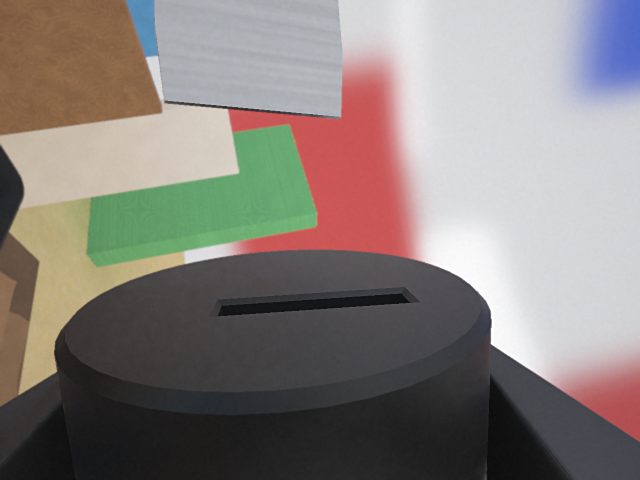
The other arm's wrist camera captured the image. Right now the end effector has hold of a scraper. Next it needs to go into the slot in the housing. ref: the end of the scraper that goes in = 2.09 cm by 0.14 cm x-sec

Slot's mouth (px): [314, 300]
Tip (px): [258, 110]
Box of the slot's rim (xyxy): [215, 288, 413, 314]
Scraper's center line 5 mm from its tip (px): [256, 67]
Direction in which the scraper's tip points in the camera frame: [0.07, 0.99, -0.12]
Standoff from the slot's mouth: 24 mm
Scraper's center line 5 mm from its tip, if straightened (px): [255, 62]
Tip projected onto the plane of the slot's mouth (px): [272, 315]
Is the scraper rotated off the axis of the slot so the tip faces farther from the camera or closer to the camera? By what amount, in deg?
Closer, 17°
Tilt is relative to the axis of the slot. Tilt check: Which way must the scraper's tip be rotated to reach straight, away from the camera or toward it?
The tip must be rotated 17° away from the camera.
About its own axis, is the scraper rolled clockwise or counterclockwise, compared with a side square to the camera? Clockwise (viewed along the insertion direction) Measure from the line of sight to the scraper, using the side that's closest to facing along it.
Counterclockwise
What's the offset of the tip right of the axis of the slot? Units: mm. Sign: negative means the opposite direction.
-5
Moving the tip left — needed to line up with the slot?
No
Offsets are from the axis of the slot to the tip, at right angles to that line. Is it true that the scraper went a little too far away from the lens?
No
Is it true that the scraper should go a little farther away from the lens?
Yes
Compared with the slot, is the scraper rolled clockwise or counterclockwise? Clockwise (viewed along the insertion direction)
Counterclockwise
